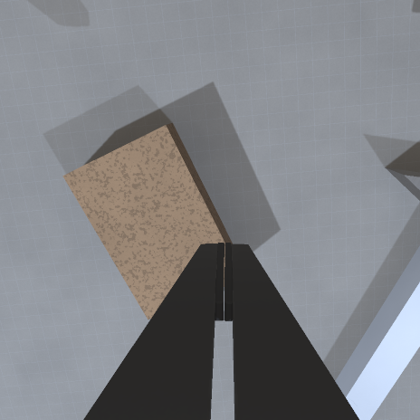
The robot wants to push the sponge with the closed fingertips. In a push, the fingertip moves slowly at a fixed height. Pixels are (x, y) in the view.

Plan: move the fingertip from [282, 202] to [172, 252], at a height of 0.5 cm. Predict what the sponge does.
It slides, and turns clockwise by about 35° (seen from above).
